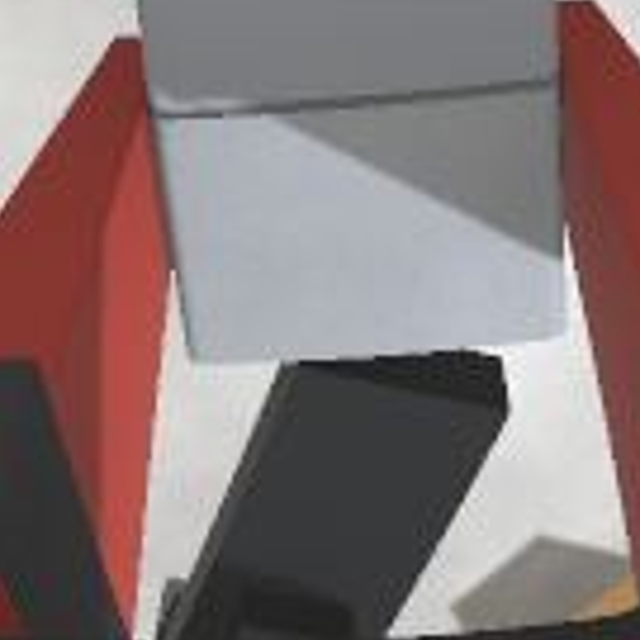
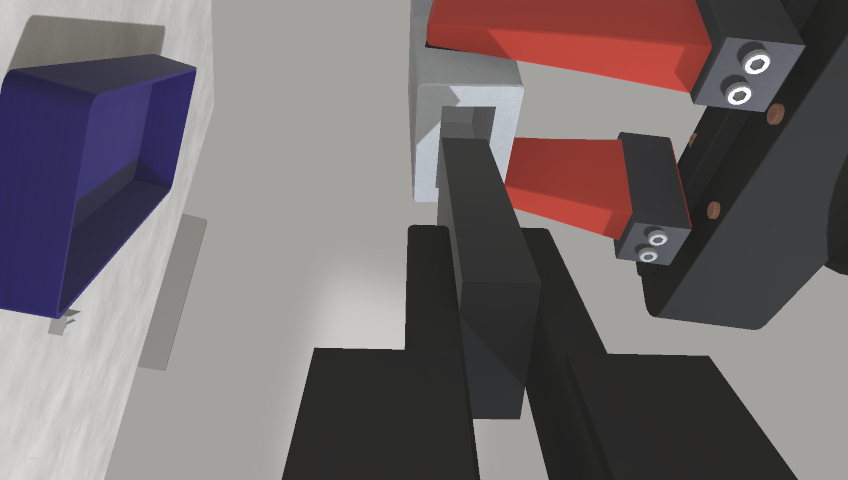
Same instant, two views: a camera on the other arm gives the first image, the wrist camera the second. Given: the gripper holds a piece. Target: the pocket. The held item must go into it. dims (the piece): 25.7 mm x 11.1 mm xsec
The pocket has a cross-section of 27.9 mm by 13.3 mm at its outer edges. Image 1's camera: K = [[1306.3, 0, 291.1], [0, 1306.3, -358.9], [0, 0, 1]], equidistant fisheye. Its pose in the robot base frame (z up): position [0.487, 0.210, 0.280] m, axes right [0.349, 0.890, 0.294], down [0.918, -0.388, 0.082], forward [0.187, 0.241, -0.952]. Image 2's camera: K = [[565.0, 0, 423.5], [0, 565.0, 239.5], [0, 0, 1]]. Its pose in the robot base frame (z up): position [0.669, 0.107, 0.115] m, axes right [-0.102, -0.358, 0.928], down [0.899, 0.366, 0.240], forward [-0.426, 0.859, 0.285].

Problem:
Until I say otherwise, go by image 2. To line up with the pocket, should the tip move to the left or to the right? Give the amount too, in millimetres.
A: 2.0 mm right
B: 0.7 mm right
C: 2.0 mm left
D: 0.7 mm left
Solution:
A
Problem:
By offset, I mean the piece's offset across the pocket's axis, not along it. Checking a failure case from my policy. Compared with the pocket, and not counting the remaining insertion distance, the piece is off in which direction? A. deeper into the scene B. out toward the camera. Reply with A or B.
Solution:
A
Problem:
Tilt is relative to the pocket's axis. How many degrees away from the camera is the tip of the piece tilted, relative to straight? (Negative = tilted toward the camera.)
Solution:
23°
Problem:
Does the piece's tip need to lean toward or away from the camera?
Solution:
It needs to lean toward the camera.
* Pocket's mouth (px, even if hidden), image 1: [375, 295]
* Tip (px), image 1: [404, 362]
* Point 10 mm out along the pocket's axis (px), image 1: [381, 363]
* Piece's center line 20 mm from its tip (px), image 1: [351, 475]
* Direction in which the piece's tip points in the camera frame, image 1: [0.29, -0.95, -0.12]
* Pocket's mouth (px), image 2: [463, 150]
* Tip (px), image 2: [460, 187]
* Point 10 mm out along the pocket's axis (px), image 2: [467, 176]
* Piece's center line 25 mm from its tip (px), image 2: [469, 231]
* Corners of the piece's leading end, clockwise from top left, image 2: [441, 137], [486, 138], [478, 233], [436, 232]
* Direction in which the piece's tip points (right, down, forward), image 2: [-0.02, -0.46, 0.89]
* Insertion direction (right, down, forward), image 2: [-0.04, -0.77, 0.64]
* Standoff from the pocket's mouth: 11.1 mm
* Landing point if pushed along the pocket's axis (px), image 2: [457, 157]
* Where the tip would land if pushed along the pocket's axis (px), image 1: [398, 286]
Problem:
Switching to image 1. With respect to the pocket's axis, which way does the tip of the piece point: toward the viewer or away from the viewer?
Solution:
Toward
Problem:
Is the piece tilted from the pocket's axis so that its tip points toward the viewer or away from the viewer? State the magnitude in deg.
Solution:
Toward, 3 degrees
